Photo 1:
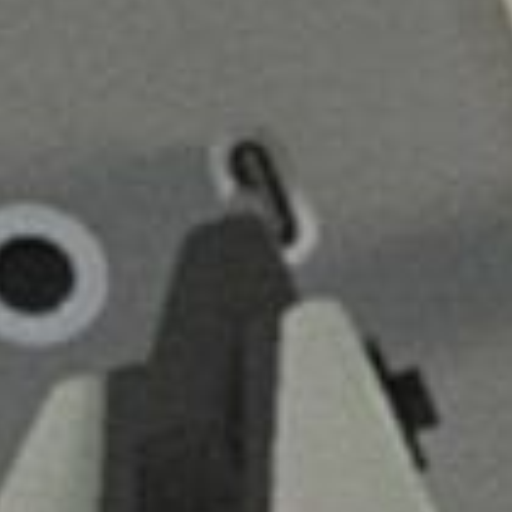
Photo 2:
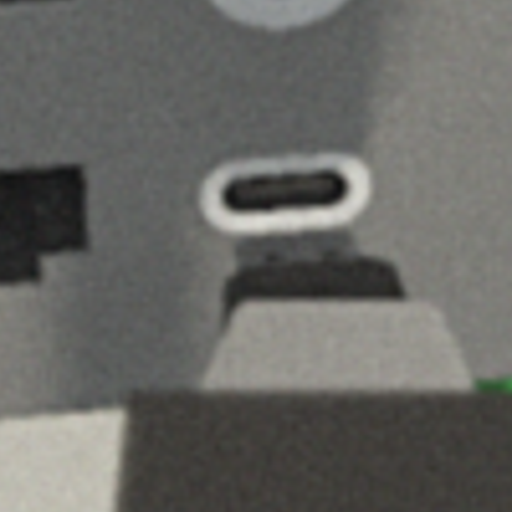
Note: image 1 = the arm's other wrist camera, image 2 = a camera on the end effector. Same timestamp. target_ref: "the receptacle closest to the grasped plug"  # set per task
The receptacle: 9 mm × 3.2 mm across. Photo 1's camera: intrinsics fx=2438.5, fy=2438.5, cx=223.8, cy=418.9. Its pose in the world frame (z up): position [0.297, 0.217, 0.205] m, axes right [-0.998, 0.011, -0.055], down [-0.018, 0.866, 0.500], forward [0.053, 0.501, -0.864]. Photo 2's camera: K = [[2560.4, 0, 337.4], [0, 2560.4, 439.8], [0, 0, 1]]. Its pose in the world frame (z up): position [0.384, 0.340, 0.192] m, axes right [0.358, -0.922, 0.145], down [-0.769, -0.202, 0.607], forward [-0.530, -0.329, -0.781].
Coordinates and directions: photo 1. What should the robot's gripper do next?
Swing the grasped plug's rear end 3 deg right, pivoting on its tip. Then guide it straight in.
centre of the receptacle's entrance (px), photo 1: (263, 196)
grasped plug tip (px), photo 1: (260, 239)
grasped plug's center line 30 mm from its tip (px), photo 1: (206, 474)
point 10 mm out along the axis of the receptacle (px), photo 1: (257, 258)
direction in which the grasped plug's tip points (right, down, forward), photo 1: [0.12, -0.52, 0.85]
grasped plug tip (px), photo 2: (295, 246)
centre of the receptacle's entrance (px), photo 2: (285, 192)
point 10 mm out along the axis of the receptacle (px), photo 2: (306, 275)
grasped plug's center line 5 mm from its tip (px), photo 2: (306, 285)
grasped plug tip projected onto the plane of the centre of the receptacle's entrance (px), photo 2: (282, 192)
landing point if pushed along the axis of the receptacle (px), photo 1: (264, 198)
